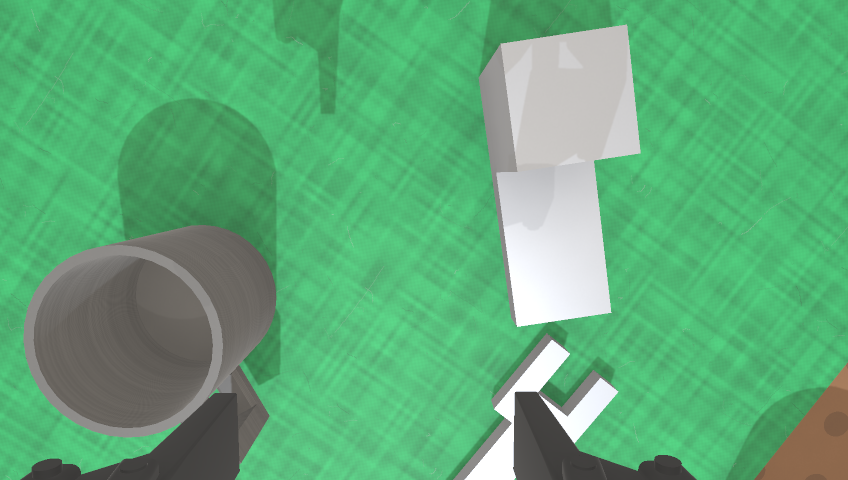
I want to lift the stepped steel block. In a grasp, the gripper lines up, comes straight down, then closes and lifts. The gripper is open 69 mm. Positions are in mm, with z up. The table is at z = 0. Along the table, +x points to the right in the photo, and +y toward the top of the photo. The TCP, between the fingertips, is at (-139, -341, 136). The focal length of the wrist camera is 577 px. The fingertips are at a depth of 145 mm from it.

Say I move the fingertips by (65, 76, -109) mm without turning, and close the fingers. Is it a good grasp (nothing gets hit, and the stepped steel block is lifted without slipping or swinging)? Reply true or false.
true
